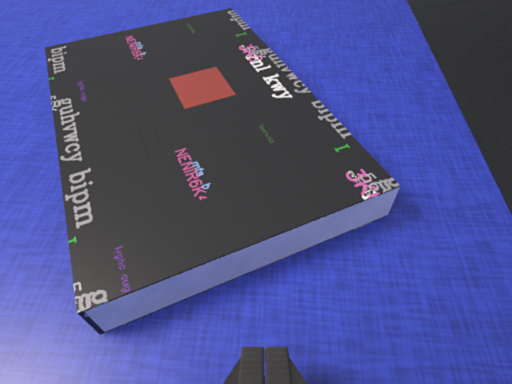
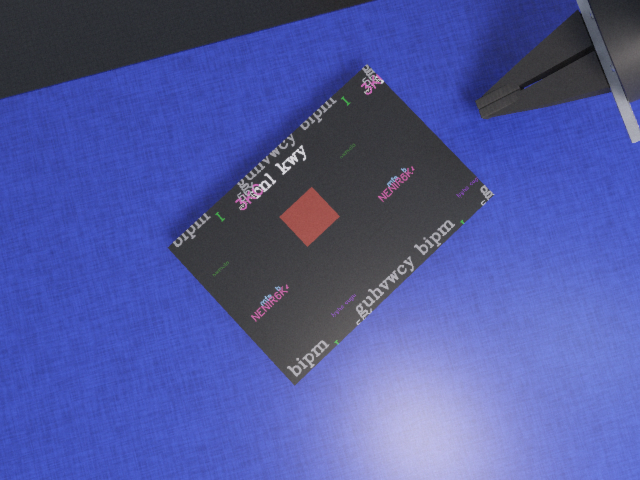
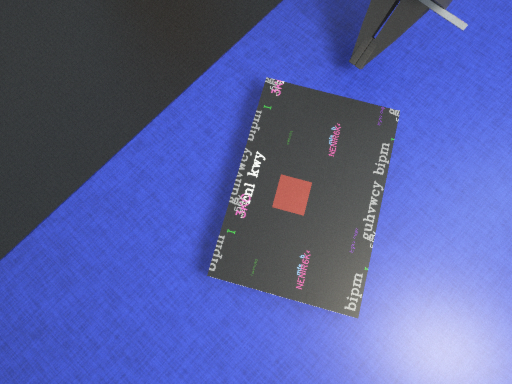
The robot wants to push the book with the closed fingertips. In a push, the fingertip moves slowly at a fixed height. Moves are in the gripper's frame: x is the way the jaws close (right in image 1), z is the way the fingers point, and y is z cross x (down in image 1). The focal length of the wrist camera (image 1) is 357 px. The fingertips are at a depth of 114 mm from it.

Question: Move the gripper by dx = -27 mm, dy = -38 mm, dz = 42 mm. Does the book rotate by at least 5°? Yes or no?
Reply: No

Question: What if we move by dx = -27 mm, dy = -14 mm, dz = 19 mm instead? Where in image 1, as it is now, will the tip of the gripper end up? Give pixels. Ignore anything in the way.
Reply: [189, 297]

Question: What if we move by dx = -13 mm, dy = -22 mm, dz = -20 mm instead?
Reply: [214, 334]
